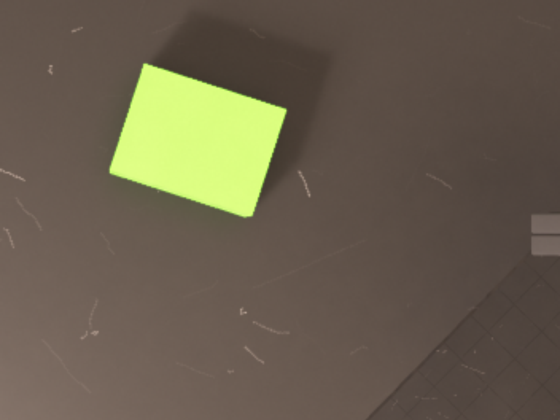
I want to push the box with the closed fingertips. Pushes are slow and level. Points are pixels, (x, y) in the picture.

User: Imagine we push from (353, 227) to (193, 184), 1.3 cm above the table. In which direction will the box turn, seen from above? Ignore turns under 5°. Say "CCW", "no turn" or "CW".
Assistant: CW
